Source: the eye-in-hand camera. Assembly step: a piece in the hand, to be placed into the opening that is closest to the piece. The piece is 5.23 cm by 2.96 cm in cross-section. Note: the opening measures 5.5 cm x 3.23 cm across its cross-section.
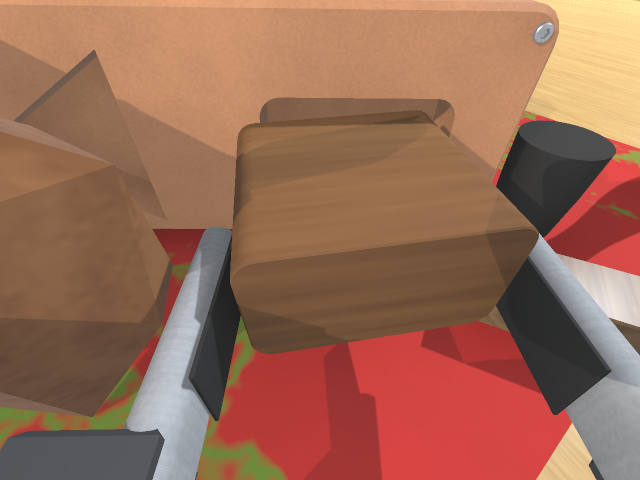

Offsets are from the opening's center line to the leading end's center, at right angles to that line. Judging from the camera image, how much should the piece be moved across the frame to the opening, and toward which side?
6.1 mm toward the right
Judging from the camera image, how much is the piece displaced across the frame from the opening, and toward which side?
6.1 mm toward the left
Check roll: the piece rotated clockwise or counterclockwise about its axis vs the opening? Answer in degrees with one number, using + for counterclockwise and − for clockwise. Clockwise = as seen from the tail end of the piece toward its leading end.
1
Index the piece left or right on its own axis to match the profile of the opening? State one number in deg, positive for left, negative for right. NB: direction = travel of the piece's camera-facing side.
-1
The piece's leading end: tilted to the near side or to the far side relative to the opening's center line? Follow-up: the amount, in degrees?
near side, 2 deg
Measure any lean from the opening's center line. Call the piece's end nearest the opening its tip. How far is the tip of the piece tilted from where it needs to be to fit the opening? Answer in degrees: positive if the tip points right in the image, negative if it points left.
-8°
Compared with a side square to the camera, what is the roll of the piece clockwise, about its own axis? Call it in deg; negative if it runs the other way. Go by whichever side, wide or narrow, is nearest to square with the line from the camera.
19
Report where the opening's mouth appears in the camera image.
(354, 152)
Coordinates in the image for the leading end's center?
(335, 166)
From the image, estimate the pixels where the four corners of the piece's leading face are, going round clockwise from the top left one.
(233, 124), (432, 108), (411, 197), (253, 215)
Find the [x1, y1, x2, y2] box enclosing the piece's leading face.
[233, 108, 432, 215]
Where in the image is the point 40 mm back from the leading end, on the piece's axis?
(372, 269)
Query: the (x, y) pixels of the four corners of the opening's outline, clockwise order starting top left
(256, 97), (460, 99), (430, 196), (268, 195)
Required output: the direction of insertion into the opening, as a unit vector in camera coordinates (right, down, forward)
[-0.01, -0.70, 0.72]
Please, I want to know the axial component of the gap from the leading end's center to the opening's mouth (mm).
6.1 mm
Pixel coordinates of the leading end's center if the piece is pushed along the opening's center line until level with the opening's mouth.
(334, 155)
